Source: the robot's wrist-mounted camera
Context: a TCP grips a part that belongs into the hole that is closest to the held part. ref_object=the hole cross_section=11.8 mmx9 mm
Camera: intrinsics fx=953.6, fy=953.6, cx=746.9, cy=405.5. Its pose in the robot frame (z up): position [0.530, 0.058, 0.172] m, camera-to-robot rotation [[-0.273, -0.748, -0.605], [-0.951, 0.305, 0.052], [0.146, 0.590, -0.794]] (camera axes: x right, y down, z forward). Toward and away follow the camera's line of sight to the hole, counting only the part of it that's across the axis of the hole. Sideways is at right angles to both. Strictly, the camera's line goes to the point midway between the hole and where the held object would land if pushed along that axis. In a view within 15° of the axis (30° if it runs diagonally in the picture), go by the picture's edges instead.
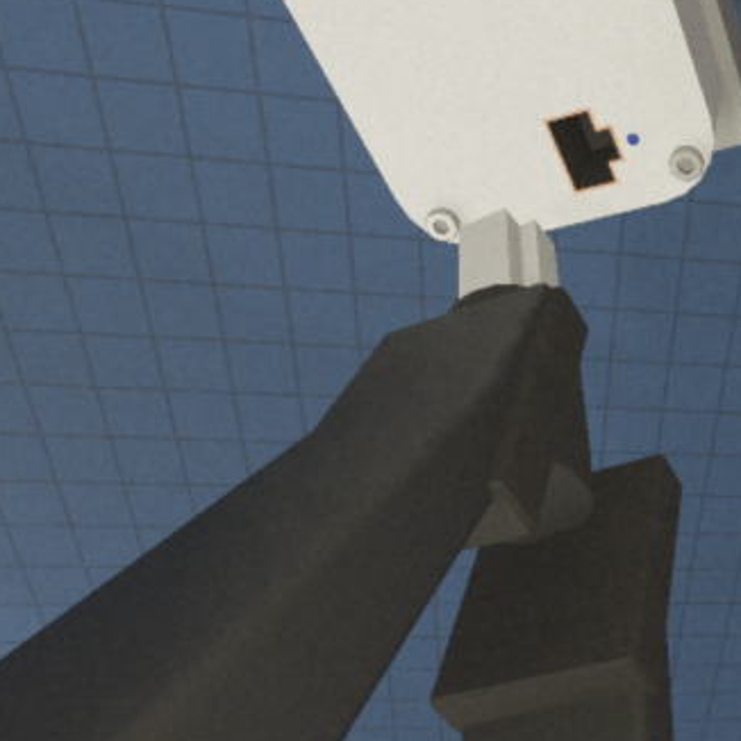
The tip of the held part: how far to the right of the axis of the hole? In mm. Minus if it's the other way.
-4.1
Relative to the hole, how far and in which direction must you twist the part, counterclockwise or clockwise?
Twist it 5° clockwise.
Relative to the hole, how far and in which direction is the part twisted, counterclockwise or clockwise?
It's twisted 5° counterclockwise.
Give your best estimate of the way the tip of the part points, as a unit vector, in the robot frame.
[0.25, -0.02, -0.97]
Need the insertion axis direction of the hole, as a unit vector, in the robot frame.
[0.00, -0.19, -0.98]
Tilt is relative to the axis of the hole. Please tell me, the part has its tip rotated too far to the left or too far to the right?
Too far to the left.
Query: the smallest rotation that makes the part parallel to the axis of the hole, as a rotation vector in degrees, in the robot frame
[-10, 14, -3]
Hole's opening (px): (581, 152)
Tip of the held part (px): (506, 247)
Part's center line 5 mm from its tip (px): (508, 273)
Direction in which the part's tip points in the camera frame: [-0.19, -0.76, 0.62]
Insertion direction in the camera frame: [0.04, -0.64, 0.77]
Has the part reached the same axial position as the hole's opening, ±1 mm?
No
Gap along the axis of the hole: 29.1 mm
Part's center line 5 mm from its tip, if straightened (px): (497, 267)
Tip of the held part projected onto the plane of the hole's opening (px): (551, 150)
